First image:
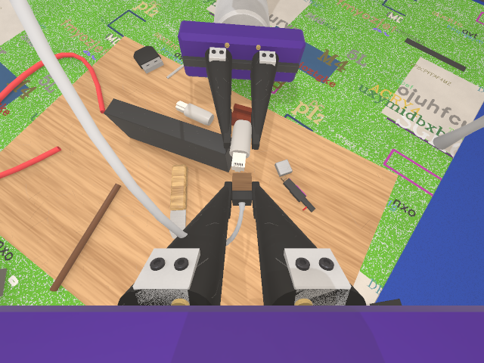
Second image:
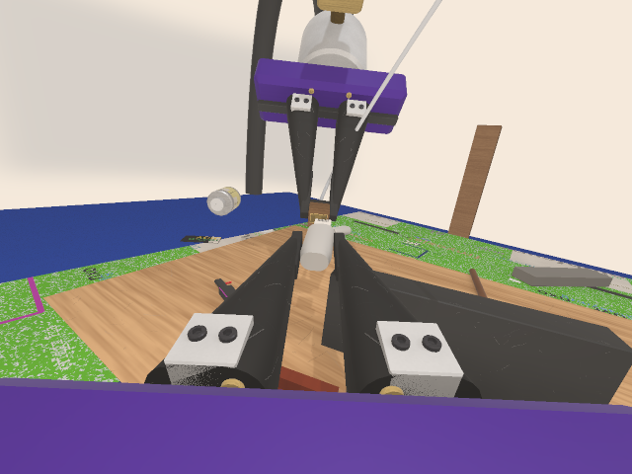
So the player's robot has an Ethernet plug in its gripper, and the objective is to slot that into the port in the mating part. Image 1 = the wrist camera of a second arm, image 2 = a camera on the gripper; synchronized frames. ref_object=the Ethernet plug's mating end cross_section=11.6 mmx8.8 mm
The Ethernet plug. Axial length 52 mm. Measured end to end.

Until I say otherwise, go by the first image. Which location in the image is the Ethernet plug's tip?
(237, 168)
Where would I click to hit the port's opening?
(241, 176)
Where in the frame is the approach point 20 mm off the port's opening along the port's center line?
(241, 156)
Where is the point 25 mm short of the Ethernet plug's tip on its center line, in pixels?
(240, 145)
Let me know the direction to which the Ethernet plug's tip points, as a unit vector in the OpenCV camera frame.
[-0.09, 0.88, -0.46]
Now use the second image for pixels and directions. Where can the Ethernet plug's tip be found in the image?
(323, 223)
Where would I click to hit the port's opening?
(318, 218)
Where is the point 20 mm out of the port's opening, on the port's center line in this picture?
(318, 229)
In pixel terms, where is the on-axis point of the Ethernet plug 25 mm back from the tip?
(319, 239)
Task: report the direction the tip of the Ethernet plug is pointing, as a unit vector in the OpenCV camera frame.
[0.12, -0.46, 0.88]
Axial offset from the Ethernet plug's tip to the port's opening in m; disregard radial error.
0.0076 m
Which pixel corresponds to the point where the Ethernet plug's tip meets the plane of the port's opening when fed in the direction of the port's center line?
(323, 219)
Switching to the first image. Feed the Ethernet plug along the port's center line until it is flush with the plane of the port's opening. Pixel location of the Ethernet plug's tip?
(237, 176)
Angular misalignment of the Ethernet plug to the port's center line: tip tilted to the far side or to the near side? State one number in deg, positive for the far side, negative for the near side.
-3.0
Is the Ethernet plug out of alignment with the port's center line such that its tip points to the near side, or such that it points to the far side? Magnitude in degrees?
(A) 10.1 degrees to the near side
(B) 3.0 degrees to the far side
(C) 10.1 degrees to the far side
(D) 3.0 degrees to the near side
D
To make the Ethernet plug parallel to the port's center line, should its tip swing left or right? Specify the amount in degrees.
right, 5.3 degrees
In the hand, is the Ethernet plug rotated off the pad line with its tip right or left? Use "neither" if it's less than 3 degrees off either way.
left
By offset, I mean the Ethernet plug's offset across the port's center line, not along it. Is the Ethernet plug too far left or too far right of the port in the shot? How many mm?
Left, 3.6 mm
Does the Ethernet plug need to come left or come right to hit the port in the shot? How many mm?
Right, 3.6 mm
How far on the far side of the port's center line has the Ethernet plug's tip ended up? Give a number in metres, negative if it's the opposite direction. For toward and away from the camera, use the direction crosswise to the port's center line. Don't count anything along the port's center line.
0.0002
